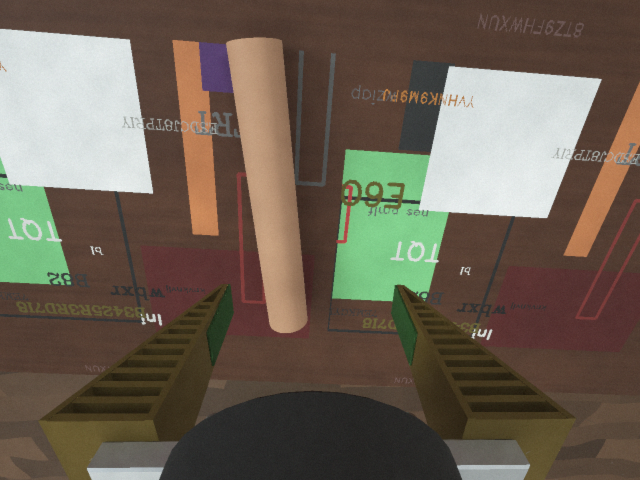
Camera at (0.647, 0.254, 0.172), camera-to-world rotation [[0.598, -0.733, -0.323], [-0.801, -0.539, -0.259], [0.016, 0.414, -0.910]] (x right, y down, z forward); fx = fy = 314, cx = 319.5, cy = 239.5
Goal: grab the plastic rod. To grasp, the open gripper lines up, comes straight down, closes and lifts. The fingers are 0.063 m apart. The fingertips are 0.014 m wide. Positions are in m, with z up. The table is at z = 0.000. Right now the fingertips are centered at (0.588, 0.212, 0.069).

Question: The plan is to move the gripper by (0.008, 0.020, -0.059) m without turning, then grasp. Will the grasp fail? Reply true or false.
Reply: false
